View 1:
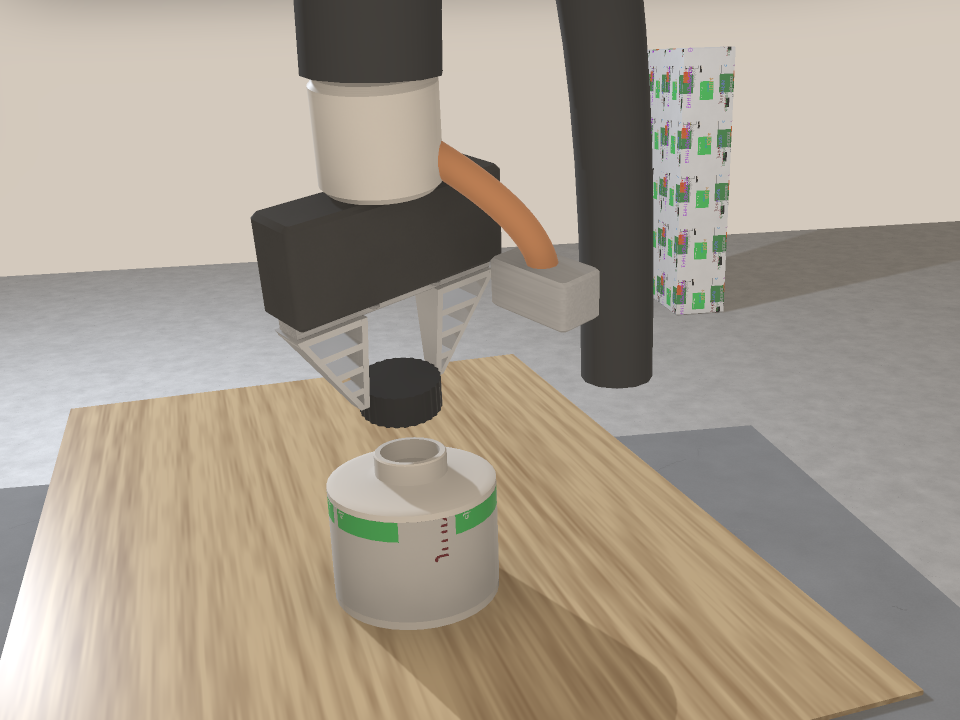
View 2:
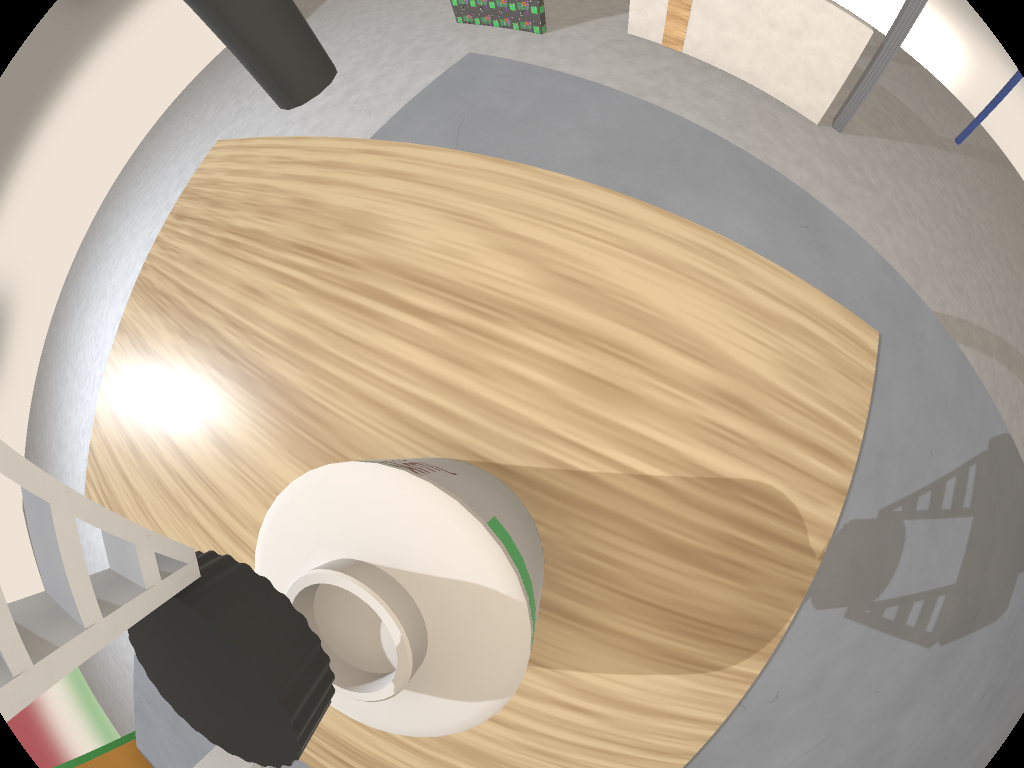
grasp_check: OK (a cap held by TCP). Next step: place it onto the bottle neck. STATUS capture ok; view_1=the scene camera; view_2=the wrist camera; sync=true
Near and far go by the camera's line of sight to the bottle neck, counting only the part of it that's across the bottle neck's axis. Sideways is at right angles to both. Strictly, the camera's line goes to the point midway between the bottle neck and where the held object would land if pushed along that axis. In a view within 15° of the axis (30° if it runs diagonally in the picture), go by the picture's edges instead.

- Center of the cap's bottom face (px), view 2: (245, 643)
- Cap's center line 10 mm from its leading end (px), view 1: (399, 387)
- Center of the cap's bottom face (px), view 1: (401, 405)
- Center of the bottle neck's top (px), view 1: (410, 450)
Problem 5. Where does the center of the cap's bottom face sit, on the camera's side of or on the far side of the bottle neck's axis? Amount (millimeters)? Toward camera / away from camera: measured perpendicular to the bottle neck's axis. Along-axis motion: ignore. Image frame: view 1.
11.1 mm to the far side
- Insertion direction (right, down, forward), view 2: [0.13, 0.14, 0.98]
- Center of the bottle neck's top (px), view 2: (339, 641)
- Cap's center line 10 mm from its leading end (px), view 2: (216, 670)
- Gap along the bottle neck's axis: 18.7 mm
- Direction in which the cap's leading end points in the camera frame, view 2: [-0.01, 0.01, 1.00]
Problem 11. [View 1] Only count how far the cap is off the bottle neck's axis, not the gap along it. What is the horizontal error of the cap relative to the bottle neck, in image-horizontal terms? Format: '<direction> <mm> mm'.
left 2.9 mm
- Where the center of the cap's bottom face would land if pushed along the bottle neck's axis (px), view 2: (299, 613)
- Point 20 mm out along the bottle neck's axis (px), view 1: (407, 411)
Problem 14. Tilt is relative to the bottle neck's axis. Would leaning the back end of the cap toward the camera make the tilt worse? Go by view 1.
Yes
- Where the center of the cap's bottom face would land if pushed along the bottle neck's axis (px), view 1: (403, 442)
